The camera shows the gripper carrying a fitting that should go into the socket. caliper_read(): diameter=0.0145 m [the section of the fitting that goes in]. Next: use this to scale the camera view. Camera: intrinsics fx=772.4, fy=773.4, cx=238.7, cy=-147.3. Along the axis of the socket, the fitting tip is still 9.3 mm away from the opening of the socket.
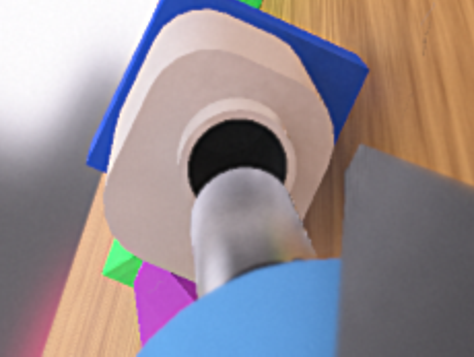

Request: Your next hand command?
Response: Swing the fitting's tail end 2° left and 3° to the far side, pivoting on its leading end. Shift the fitting 1 mm right and 3 mm to the near side. Then guide it straight in.
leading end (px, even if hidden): (242,219)
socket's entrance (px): (237,168)
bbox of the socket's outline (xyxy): [187, 118, 287, 218]
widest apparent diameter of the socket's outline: 102 px
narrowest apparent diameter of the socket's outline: 98 px
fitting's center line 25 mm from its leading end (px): (270,325)
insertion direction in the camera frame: [-0.08, -0.03, 1.00]
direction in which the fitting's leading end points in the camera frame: [-0.11, 0.03, 0.99]
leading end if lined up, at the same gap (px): (243,197)
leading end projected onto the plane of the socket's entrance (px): (237,188)
